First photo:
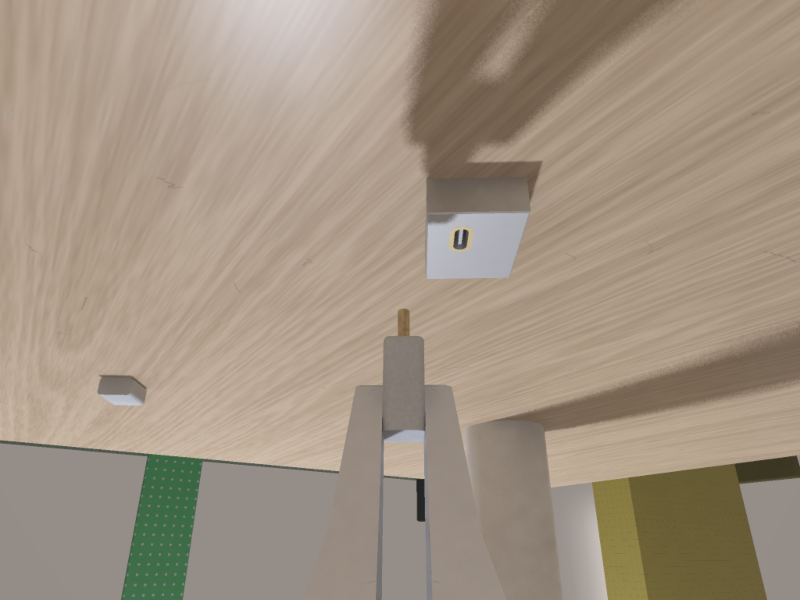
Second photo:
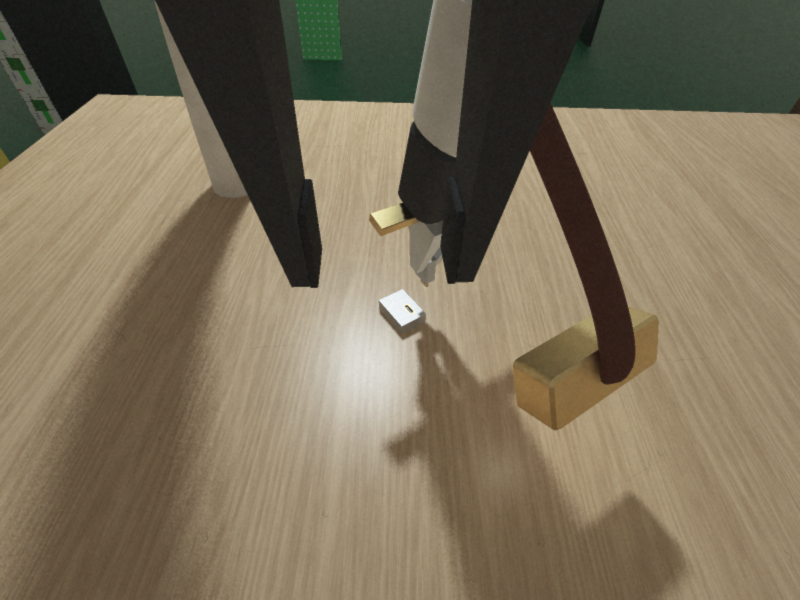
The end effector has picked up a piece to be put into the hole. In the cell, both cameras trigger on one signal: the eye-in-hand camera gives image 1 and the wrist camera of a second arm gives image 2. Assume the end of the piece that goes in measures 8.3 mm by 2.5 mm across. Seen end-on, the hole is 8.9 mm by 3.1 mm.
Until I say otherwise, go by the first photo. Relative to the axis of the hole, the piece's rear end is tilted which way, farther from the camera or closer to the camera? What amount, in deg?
2° farther
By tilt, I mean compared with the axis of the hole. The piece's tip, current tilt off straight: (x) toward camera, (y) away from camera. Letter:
x
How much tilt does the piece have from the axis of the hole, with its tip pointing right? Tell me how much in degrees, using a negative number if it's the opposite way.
0
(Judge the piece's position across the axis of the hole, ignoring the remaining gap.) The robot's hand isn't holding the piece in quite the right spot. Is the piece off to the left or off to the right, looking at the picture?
It's off to the left.
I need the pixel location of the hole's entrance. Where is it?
(460, 239)
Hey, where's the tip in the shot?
(403, 315)
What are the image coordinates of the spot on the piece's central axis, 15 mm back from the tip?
(403, 383)
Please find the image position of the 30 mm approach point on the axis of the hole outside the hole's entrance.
(467, 366)
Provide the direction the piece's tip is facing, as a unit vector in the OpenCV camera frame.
[0.00, -0.92, 0.39]
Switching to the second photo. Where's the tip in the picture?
(424, 283)
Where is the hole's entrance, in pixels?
(409, 309)
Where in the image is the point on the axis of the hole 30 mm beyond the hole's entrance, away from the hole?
(410, 279)
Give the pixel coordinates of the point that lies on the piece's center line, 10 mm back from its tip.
(424, 273)
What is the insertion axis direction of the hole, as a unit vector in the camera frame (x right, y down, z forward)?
[-0.02, 0.69, 0.73]
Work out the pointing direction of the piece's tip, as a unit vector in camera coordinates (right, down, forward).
[0.00, 0.71, 0.70]
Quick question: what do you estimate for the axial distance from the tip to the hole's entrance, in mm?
18.2
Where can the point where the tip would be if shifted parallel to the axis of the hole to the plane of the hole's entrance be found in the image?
(422, 301)
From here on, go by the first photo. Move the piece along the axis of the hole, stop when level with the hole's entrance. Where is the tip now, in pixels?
(403, 241)
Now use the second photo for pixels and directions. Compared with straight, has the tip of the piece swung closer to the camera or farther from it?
closer
